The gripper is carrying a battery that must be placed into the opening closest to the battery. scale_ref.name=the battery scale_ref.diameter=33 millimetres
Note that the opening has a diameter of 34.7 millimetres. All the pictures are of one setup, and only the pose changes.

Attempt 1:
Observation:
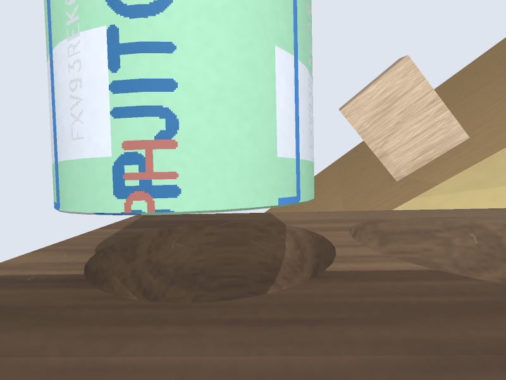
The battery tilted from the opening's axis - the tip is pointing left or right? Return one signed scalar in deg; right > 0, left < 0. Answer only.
0
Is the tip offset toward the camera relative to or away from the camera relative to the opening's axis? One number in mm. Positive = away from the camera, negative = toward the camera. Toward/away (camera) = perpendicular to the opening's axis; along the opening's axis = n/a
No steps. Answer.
-1
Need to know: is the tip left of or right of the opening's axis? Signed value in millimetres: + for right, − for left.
-3
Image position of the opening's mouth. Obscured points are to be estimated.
x=218, y=243

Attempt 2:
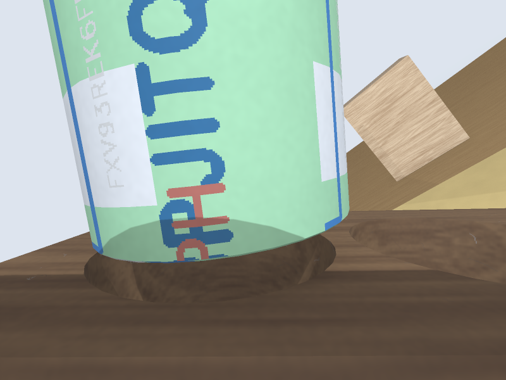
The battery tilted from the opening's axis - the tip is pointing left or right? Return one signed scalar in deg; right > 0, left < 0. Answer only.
5
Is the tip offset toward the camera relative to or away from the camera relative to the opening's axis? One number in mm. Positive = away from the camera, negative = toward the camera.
-3
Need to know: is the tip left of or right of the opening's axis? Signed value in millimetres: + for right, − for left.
1
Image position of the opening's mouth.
x=218, y=243

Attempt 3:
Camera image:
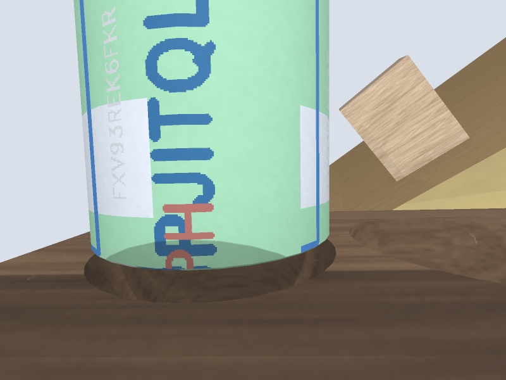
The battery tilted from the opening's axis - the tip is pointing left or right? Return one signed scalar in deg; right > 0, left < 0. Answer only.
0
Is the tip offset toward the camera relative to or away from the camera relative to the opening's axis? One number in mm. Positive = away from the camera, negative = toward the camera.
0
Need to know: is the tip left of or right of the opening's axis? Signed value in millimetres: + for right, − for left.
0
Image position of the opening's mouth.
x=218, y=243

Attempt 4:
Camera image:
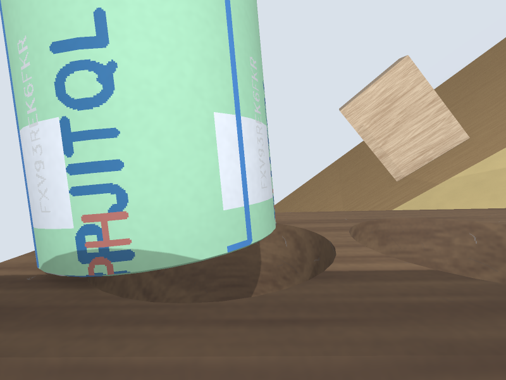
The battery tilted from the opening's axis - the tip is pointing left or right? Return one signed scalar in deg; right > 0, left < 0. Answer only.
4
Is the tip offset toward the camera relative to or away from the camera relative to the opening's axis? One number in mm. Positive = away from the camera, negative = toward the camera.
3
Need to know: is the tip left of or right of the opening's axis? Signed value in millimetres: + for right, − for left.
-7
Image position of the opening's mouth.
x=218, y=243
